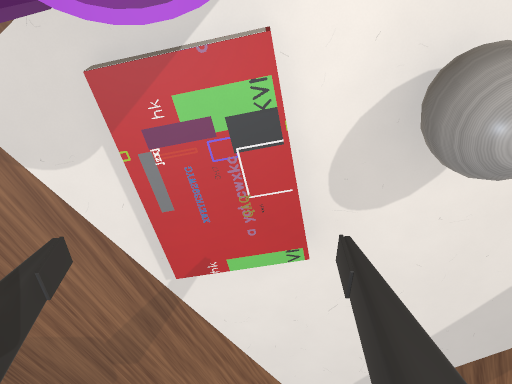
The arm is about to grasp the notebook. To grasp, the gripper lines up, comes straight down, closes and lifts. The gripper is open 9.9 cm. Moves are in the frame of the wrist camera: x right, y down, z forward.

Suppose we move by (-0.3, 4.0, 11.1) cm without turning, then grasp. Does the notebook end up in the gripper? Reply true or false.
false
